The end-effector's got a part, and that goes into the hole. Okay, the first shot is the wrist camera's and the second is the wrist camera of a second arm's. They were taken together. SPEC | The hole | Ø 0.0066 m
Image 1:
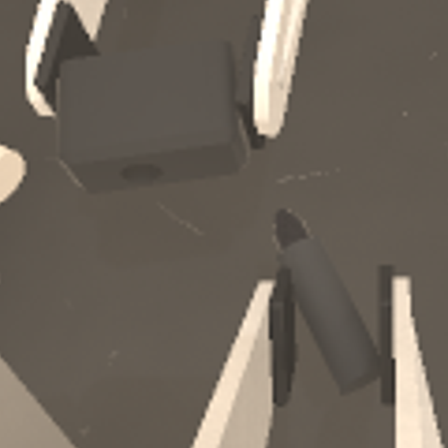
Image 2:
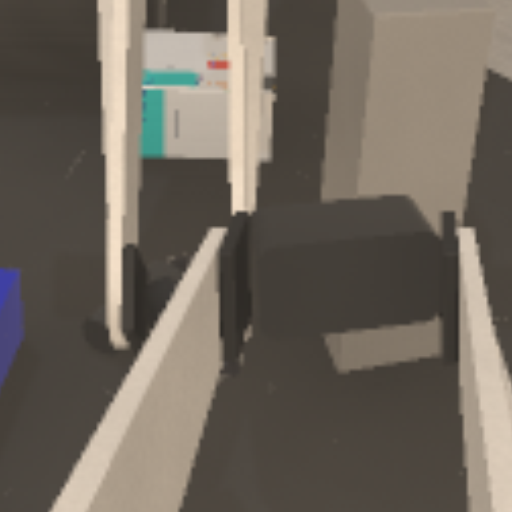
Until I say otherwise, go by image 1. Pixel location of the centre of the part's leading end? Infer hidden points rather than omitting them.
(280, 212)
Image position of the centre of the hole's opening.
(141, 173)
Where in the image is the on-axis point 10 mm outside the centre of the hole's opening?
(142, 232)
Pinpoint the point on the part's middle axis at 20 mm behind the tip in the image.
(330, 313)
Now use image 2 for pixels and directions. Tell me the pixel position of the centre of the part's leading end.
(233, 369)
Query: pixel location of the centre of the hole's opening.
(347, 241)
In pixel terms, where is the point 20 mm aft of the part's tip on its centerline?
(187, 326)
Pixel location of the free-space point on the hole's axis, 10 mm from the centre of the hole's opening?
(336, 218)
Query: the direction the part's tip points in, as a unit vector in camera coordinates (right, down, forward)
[0.55, 0.14, -0.82]
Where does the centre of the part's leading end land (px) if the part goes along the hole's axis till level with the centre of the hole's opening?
(233, 373)
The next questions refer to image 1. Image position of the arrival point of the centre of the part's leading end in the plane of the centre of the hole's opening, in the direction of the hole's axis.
(280, 206)
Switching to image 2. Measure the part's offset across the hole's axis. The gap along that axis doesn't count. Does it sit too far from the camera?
Yes.
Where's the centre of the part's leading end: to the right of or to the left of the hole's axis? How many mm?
24 mm left
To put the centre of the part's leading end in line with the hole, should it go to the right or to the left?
Right
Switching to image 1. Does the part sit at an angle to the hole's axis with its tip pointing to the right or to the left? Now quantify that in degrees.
19° left
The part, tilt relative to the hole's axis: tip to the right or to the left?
Left
